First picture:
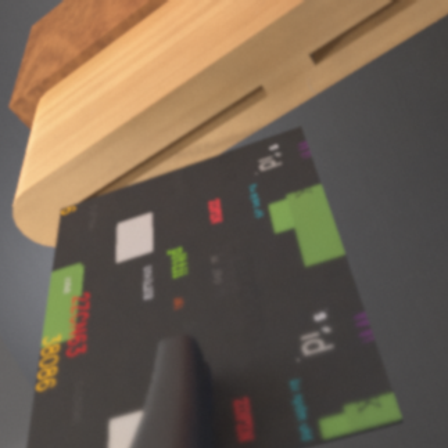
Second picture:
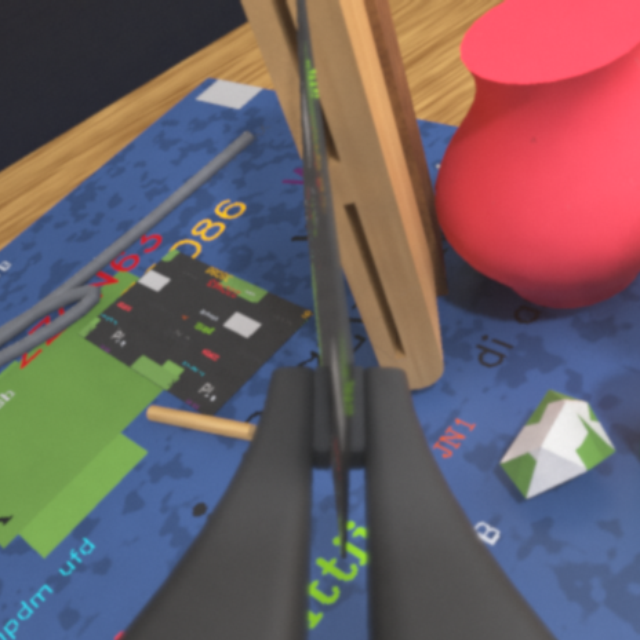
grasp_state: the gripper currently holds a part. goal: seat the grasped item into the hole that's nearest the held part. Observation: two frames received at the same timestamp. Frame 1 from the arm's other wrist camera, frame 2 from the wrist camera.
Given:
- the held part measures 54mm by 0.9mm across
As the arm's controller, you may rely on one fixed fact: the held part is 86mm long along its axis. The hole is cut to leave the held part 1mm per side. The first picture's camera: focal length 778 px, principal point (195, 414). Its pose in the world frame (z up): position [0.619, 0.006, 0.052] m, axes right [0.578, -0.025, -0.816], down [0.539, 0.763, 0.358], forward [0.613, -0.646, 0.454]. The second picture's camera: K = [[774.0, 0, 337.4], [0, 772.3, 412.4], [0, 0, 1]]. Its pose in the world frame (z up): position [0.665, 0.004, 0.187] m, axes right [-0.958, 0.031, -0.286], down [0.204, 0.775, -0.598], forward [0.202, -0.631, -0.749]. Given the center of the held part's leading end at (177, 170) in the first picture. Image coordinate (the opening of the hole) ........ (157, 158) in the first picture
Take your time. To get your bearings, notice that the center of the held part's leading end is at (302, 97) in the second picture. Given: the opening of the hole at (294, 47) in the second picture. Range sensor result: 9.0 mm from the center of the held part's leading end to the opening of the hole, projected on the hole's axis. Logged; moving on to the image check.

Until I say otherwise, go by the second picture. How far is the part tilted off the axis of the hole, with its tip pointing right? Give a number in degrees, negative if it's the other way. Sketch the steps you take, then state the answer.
Tip at (302, 97)
50 mm back along its center line: (323, 285)
If it were straight, that would be at (291, 265)
The difference has a component of 34.3 px right
At about 6.3 px/mm, that's 34.3 / 6.3 = 5.4 mm
Its back end leans asin(5.4 / 50) = 6° that way, so its tip points left
Answer: -6
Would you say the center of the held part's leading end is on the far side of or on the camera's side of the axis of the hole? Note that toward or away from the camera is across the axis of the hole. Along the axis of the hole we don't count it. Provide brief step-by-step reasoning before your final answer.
The second picture: tip at (302, 97), hole at (294, 47)
The first picture: tip at (177, 170), hole at (157, 158)
Let g be the gap along the axis, d the offset away from the second picture's camera, and s the offset to the right in the second picture
s ≈ 2.1 mm
In the second picture it looks 8.8 mm out along the axis: 0.44 g + 0.9 d - 0.01 s = 8.8
In the first picture it looks 1.9 mm out along the axis: 0.55 g - 0.25 d - 0.8 s = 1.9
Solving: g = 9.0 mm, d = 5.4 mm
Answer: Far side
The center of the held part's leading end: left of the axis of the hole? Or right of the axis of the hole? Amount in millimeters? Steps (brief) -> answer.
Tip at (302, 97), hole at (294, 47)
Gap along the axis ≈ 9.0 mm
Pushed straight in, it lands at (303, 74)
Its miss has a component of 10.5 px right
Scale that way ≈ 4.99 px/mm
Offset = 10.5 / 4.99 = 2.1 mm
Answer: Right, 2.1 mm
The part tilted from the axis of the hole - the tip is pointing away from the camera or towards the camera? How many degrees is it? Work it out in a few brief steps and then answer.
Tip at (302, 97)
50 mm back along its center line: (323, 285)
If it were straight, that would be at (291, 265)
The difference has a component of 19.3 px away from the camera
At about 4.78 px/mm, that's 19.3 / 4.78 = 4.0 mm
Its back end leans asin(4.0 / 50) = 5° that way, so its tip points towards the camera
Answer: Towards, 5°
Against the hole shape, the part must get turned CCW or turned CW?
CCW
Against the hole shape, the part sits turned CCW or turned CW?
CW
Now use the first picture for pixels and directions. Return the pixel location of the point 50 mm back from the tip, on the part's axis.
(188, 312)
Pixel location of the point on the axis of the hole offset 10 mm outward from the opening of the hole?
(155, 185)
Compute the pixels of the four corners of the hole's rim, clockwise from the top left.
(60, 214), (261, 84), (268, 95), (68, 222)
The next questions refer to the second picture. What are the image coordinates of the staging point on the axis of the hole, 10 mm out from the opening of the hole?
(292, 72)
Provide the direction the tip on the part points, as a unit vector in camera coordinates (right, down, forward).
[-0.10, -0.83, 0.55]
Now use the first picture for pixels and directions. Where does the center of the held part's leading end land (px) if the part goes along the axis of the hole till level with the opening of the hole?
(178, 145)
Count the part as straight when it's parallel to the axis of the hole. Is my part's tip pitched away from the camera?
Yes.
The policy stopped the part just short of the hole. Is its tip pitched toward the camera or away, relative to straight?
Its tip is pitched away from the camera.
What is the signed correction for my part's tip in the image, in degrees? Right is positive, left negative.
3°
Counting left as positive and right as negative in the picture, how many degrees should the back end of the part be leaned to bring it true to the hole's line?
3°
